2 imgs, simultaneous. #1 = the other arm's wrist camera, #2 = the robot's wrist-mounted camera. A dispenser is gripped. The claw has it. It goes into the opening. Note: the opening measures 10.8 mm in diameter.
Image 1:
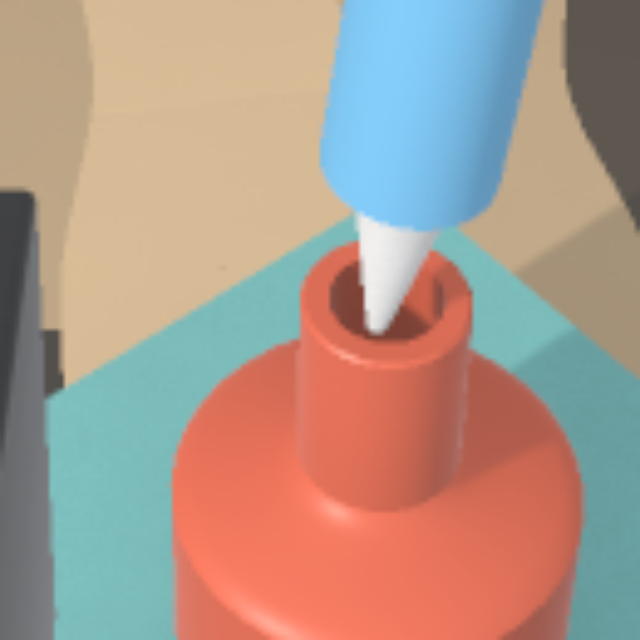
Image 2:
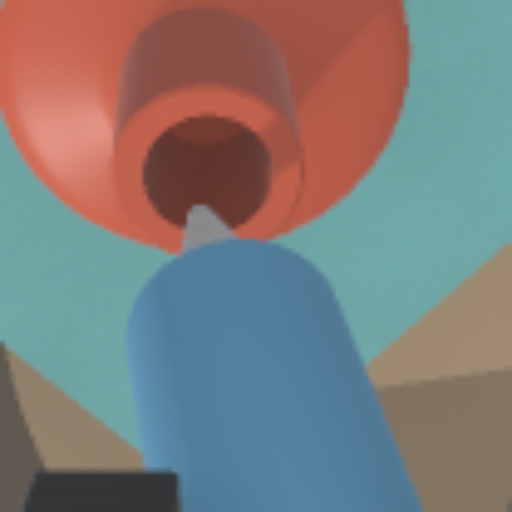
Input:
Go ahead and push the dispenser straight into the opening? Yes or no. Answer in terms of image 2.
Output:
No. Tilt the dispenser's tail end 6° left, pivoting on its tip. Shift the dispenser 1 mm right and 3 mm closer to the camera. Then slide it straight in.
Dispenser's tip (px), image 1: [377, 324]
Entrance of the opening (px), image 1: [387, 298]
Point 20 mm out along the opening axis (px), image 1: [395, 143]
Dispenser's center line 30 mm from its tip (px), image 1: [425, 87]
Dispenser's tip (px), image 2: [200, 214]
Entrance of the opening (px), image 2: [208, 175]
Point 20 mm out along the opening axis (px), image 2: [213, 285]
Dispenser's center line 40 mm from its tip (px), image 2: [275, 481]
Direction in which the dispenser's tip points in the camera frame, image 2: [-0.14, -0.45, 0.88]
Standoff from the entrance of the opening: 0 mm
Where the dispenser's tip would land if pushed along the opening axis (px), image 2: [200, 213]
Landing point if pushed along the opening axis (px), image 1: [377, 326]
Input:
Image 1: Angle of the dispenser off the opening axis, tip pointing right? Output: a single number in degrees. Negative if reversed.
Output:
-6
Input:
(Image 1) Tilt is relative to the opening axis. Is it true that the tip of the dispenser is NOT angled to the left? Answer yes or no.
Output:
no
